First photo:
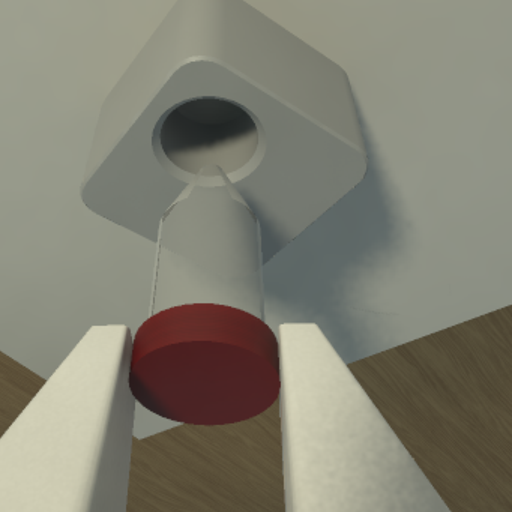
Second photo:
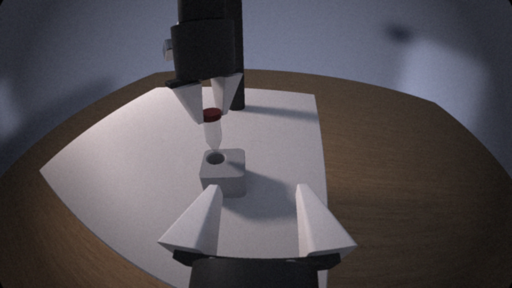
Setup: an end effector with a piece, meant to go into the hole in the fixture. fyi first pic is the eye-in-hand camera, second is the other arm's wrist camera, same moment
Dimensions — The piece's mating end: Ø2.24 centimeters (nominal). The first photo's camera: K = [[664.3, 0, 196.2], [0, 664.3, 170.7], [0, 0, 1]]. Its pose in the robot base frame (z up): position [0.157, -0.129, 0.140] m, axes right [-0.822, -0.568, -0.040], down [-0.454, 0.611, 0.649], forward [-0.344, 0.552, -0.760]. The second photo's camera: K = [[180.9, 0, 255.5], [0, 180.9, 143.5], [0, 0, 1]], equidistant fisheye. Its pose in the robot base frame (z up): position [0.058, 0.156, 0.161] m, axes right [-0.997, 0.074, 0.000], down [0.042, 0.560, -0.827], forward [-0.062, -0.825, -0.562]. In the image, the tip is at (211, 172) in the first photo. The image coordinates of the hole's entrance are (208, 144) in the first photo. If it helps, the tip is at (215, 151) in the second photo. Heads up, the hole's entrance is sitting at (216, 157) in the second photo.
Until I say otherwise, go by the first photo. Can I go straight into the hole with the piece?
Yes. It's lined up and straight, so push it straight in.
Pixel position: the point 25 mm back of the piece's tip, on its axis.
(209, 248)
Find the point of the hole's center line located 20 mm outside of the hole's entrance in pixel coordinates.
(206, 196)
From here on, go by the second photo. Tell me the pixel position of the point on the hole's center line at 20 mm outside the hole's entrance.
(214, 146)
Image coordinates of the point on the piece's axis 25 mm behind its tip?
(213, 135)
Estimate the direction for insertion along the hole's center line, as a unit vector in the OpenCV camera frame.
[0.00, 0.83, 0.56]
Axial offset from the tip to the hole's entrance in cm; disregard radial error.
1.13 cm
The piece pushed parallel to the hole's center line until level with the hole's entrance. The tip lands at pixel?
(216, 157)
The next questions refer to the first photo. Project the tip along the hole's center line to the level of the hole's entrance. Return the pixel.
(212, 144)
